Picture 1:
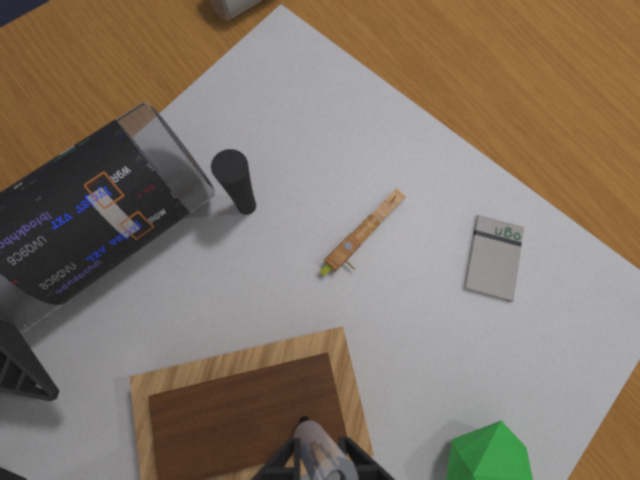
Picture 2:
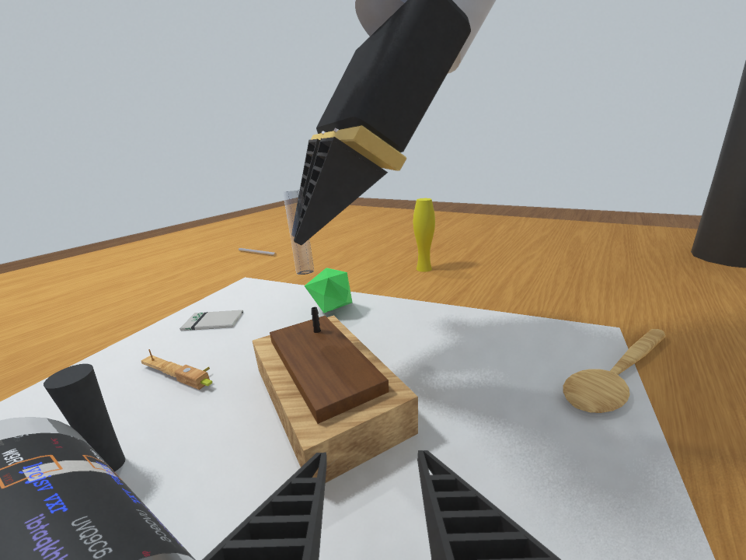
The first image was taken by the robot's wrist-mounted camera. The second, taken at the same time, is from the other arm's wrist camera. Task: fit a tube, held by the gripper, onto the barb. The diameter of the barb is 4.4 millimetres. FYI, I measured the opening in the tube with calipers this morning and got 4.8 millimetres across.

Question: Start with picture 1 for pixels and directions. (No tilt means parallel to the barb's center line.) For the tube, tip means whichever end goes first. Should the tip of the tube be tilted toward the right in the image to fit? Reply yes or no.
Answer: yes
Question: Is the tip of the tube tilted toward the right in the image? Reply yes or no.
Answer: no
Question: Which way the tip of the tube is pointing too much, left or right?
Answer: It points too much to the left.
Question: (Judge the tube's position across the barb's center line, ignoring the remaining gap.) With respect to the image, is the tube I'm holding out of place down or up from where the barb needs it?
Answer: up
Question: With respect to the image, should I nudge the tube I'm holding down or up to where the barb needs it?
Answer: down
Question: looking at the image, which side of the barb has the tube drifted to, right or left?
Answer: right
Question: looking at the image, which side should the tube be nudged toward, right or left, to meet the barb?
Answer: left
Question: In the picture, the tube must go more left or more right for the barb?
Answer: More left
